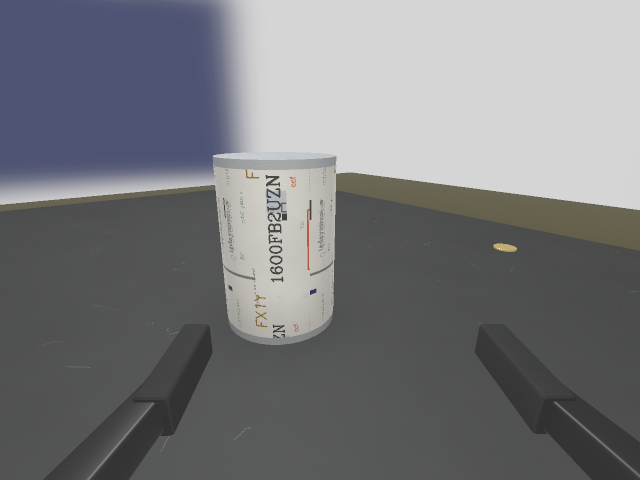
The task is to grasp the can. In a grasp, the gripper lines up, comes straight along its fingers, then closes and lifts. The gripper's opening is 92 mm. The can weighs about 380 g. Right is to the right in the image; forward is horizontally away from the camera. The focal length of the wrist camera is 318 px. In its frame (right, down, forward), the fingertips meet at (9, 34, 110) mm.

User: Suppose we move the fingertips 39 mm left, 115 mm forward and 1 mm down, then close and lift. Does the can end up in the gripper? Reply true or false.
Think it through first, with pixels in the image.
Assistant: Open fingertips: (209, 238) and (342, 238)
Their height above the table: 54 mm
Way in: clear.
The fingers overlap it by 45 mm from their tips.
Width at the pads: 73 mm
Once gripped, the pads press on it head-on.
Weight: about 380 g
Center of mass: (279, 240)
The pads can hold that.
Answer: true

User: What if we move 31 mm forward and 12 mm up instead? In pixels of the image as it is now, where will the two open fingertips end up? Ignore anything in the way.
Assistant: (232, 270) and (447, 270)

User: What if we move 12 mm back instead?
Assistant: (198, 363) and (494, 362)

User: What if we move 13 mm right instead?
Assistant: (249, 339) and (514, 338)

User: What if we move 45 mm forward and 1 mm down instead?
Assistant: (242, 283) and (432, 283)
